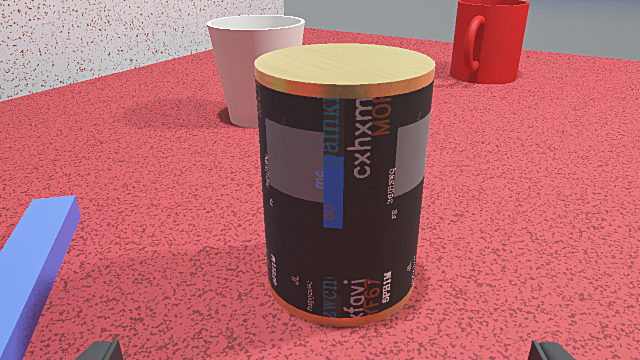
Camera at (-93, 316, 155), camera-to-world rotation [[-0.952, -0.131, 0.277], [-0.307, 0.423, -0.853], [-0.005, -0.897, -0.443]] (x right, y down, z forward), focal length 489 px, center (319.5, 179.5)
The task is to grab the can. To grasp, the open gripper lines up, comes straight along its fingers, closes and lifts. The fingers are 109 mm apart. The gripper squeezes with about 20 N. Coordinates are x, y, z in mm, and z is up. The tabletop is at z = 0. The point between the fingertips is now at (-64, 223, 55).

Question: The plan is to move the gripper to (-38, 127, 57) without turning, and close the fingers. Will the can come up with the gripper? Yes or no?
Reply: Yes

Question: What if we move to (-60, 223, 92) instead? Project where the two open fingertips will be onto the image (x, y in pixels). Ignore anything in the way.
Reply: (81, 236) and (540, 236)
